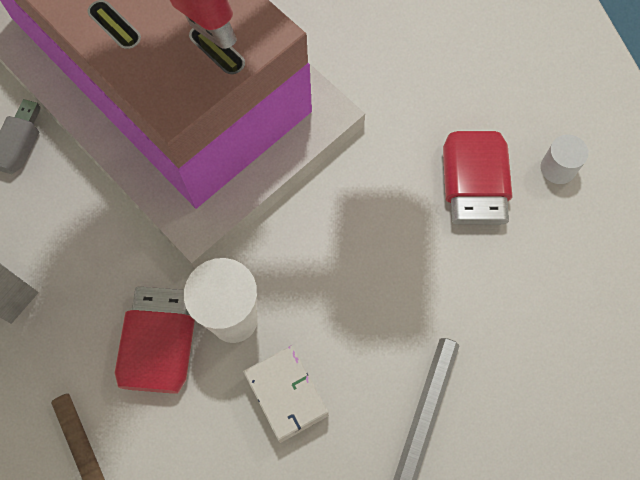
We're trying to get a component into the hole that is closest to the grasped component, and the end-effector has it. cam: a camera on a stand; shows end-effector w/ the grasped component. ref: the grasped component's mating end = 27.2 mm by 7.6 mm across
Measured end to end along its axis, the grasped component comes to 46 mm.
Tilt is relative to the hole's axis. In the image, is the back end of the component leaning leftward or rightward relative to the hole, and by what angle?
Leftward, 9°
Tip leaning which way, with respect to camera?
Toward the camera.
